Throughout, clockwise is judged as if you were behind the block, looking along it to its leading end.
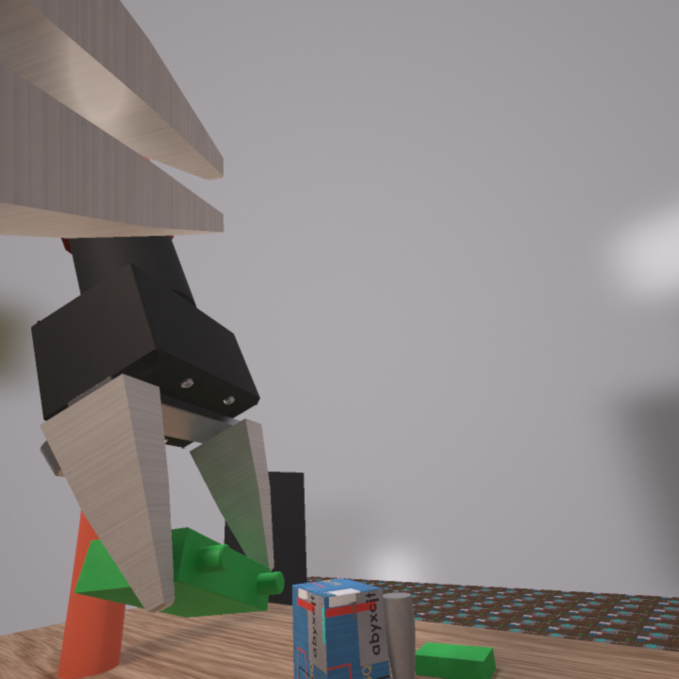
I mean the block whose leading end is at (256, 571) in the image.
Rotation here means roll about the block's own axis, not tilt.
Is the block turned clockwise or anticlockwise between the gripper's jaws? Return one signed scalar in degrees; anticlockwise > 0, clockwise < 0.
+18
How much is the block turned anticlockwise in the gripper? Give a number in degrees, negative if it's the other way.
+18
